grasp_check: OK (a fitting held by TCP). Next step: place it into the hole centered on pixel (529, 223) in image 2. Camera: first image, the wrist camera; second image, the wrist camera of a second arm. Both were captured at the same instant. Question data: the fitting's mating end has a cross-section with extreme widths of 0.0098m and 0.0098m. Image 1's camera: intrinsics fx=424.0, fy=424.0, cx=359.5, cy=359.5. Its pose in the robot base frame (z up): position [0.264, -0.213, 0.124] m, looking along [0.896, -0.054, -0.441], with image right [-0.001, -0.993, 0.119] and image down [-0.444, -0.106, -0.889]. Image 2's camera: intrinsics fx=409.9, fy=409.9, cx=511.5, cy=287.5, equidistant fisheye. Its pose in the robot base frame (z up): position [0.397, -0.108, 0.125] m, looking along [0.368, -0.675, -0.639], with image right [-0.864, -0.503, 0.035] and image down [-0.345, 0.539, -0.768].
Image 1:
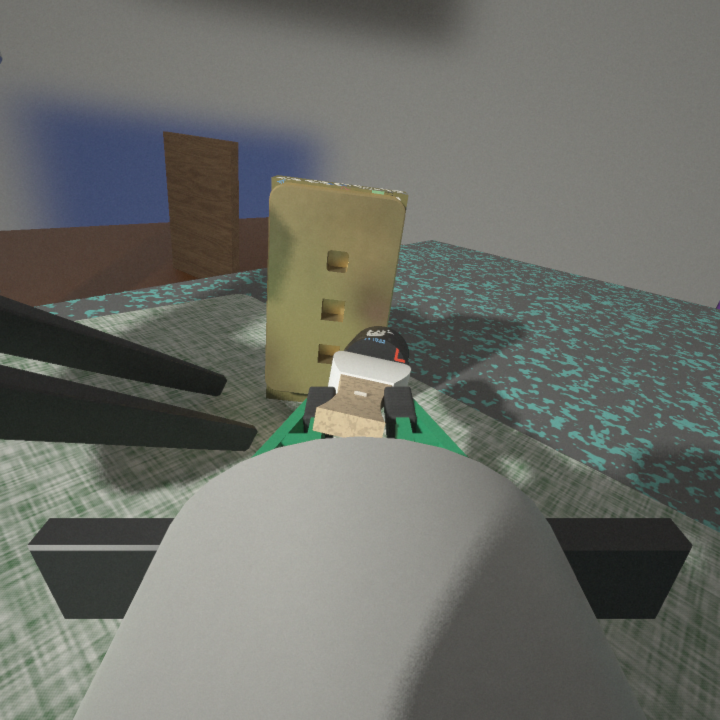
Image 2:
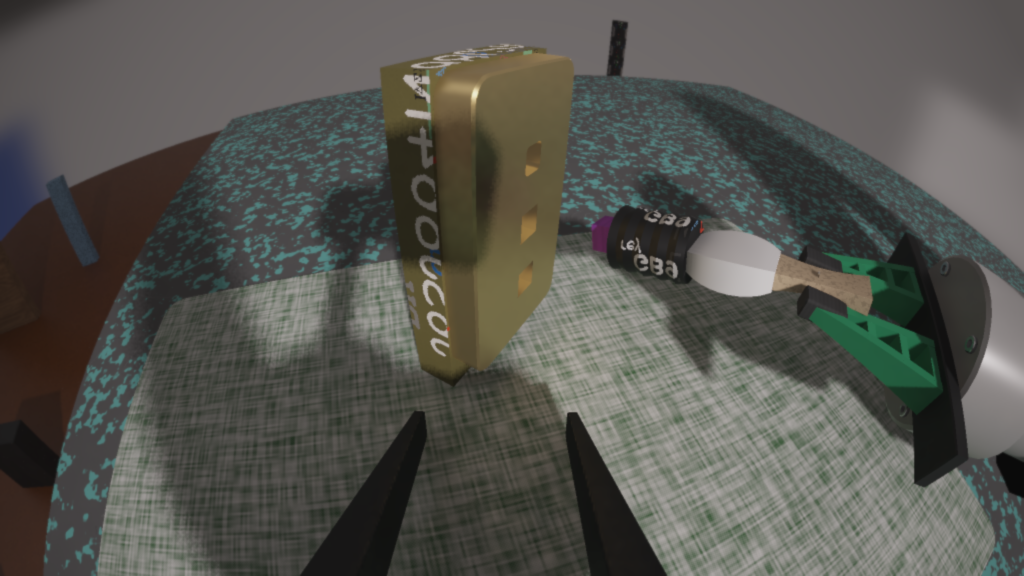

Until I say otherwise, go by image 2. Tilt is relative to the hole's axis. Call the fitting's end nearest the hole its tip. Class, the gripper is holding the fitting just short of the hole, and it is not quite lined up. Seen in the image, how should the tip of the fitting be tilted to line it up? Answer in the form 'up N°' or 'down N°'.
up 6.7°
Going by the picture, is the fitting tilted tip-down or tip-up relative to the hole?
tip-down
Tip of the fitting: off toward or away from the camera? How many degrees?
Away, 14.9°
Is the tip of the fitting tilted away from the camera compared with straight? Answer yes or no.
yes
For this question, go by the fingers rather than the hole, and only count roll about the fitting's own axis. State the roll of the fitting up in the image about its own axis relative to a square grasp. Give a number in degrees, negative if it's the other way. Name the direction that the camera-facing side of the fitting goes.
11.0
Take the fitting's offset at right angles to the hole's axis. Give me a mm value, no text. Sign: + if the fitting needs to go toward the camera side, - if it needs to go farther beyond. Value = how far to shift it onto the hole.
24
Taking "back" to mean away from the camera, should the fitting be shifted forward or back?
forward
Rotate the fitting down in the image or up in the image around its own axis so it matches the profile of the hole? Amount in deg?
Down, 3.2°
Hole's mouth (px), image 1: (332, 310)
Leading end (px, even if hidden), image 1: (381, 349)
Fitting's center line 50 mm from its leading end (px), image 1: (369, 376)
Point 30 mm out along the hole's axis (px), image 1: (328, 336)
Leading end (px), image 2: (598, 232)
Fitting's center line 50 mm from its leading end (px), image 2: (735, 261)
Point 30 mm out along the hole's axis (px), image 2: (618, 254)
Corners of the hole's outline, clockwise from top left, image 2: (522, 216), (537, 203), (535, 230), (520, 244)
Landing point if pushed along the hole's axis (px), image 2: (556, 218)
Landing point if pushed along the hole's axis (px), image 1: (379, 334)
